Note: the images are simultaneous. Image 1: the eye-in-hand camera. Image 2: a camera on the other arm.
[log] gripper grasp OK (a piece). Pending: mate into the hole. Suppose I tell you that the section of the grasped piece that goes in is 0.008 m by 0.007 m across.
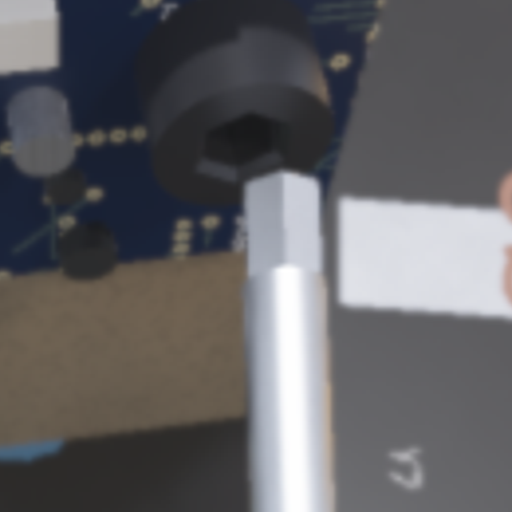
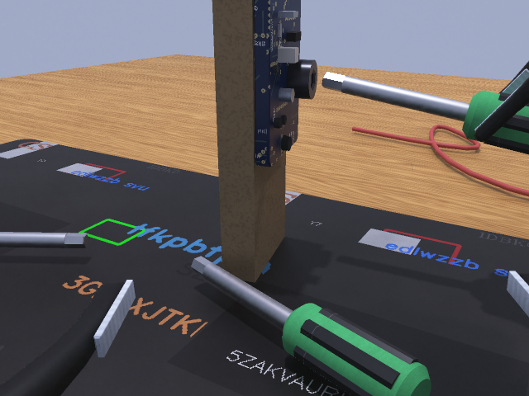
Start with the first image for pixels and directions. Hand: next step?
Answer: Swing the piece's rear end 10.1° right and 6.1° closer to the camera, pivoting on its tip. Roll it 7.4° clockwise, as seen from its rear end. Move the piece 2.7 mm left and 0.9 mm closer to the camera. Then guide it straight in.

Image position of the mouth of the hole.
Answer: (243, 148)

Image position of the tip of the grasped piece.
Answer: (280, 188)

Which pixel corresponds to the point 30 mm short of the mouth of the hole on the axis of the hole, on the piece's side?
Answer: (304, 421)

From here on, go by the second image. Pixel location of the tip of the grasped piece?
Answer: (324, 79)

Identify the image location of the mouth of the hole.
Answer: (313, 79)

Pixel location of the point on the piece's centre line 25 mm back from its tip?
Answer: (375, 91)

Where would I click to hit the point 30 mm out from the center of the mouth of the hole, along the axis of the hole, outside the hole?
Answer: (377, 82)

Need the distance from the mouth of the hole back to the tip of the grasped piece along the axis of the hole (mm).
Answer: 4.9

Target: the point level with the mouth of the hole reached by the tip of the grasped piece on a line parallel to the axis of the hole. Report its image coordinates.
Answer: (314, 79)

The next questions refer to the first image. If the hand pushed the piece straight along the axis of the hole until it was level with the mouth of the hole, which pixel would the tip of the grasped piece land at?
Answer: (271, 146)

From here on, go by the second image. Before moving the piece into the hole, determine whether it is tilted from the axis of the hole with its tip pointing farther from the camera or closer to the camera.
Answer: farther
